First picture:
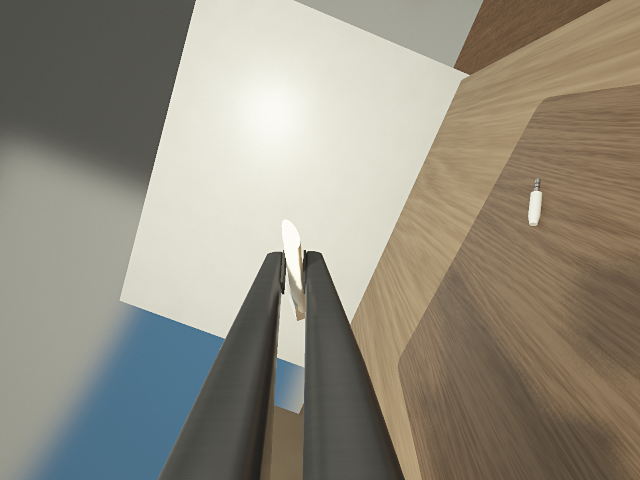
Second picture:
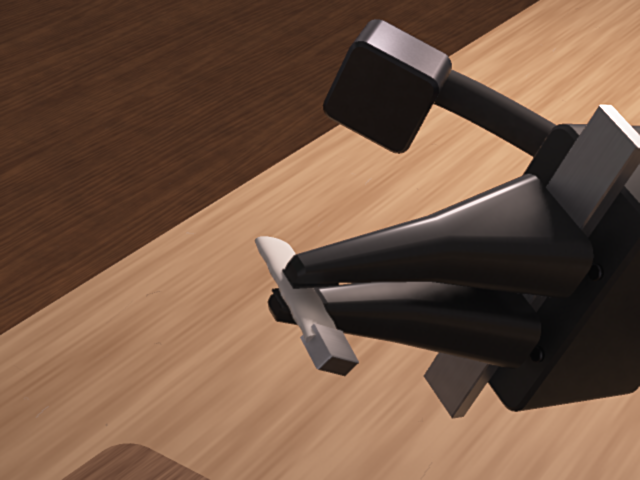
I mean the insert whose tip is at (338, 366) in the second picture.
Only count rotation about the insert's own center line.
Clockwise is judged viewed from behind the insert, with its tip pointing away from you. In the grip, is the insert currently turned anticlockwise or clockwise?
Anticlockwise

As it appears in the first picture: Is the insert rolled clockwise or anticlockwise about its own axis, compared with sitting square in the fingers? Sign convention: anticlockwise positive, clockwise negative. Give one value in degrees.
19

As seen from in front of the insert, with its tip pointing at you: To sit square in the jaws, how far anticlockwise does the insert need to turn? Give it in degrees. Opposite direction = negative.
19

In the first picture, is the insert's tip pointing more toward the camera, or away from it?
Away

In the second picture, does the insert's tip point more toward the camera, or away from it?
Toward
